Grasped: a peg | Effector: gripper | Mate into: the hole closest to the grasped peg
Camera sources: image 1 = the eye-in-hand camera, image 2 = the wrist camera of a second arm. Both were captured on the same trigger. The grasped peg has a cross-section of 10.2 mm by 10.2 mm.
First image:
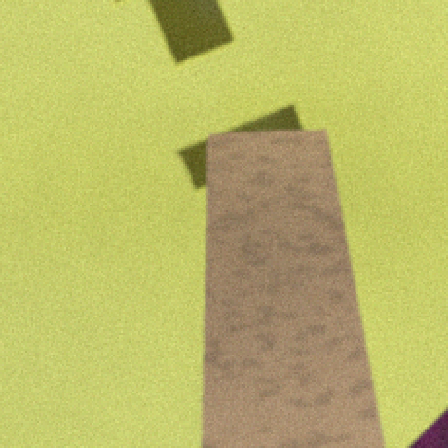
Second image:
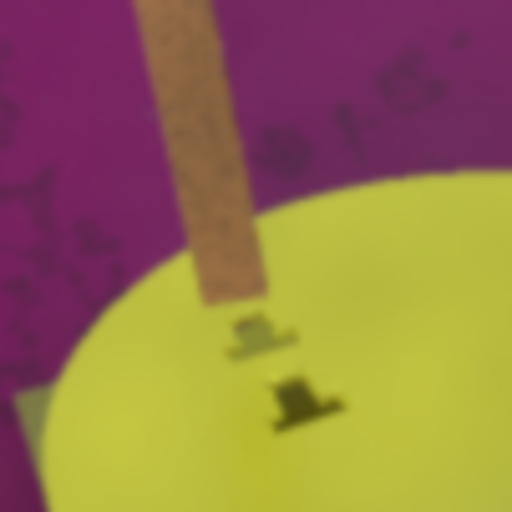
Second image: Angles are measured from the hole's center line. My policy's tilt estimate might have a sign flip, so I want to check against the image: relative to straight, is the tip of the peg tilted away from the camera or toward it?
The tip is tilted toward the camera.
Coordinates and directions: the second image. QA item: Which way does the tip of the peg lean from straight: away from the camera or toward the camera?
The tip leans 7° toward the camera.
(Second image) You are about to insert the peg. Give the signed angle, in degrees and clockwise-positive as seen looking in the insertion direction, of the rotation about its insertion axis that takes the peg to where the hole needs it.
-20°
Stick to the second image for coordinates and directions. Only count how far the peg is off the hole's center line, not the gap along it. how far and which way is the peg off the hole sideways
1.6 mm left
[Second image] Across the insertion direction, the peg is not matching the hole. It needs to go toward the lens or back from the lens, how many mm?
Back from the lens, 2.0 mm.
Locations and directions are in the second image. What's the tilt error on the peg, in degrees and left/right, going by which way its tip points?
2° right
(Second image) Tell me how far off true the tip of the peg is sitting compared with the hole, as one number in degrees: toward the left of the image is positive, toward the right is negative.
-2°
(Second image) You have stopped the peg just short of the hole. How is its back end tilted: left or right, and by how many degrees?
Left, 2°
